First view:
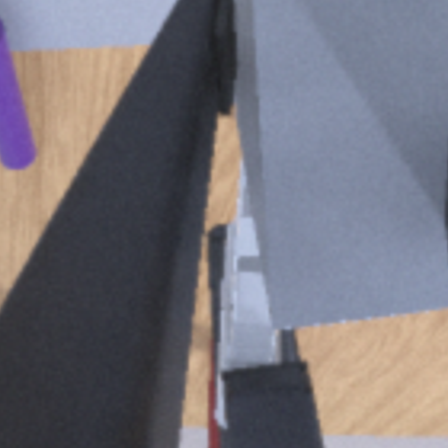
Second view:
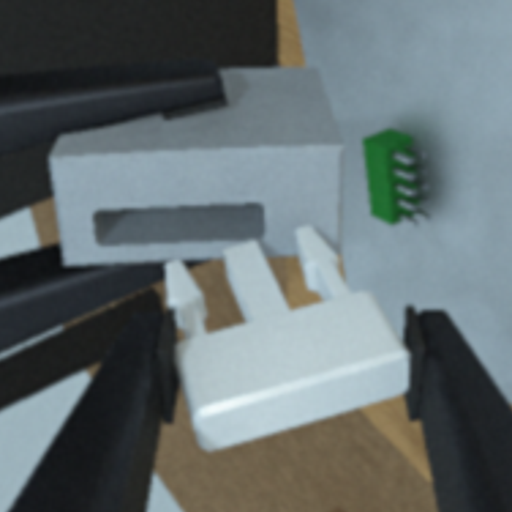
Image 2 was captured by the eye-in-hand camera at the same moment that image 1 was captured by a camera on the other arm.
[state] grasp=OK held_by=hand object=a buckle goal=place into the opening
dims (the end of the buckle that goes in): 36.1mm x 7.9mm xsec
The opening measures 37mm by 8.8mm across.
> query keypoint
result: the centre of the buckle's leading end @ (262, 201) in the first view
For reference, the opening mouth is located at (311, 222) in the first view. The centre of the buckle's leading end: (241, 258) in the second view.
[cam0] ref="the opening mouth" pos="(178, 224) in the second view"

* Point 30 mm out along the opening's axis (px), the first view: (315, 355)
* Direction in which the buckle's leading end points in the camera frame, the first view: [0.12, -0.81, -0.57]
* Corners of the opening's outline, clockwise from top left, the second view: (91, 210), (264, 202), (265, 239), (96, 246)
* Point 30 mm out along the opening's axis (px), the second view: (172, 297)
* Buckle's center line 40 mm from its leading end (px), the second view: (297, 381)
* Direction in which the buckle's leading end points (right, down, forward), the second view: [-0.29, -0.61, 0.74]
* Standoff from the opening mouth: 4 mm
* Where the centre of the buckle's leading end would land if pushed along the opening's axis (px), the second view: (240, 249)
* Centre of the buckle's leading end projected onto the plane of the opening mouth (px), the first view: (261, 182)
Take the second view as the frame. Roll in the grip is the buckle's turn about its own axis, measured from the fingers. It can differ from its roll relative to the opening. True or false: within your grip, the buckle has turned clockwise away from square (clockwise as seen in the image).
False
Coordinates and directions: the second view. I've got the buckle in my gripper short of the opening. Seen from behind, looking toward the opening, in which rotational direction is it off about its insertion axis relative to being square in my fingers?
Counter-clockwise
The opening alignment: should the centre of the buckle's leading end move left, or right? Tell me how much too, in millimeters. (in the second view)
Left, 14 mm
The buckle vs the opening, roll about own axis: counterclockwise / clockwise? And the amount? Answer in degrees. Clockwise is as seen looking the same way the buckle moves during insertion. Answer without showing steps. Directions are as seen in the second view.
Counterclockwise, 7 degrees
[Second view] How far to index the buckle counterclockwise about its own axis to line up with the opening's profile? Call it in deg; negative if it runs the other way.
-7
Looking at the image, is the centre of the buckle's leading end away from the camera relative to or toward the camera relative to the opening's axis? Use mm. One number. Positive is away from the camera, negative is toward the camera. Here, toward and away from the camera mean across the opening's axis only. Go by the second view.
6
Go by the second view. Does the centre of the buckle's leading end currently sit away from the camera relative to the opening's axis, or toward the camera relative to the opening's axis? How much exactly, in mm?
Away, 6 mm
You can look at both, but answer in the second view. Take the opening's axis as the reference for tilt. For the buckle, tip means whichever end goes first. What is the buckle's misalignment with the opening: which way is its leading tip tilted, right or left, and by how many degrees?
Left, 13 degrees
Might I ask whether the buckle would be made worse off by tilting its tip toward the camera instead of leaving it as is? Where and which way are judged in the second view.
Yes
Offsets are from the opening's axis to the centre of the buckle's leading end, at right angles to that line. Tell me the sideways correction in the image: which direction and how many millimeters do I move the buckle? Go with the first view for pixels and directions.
Right, 8 mm
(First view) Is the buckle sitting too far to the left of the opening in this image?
Yes
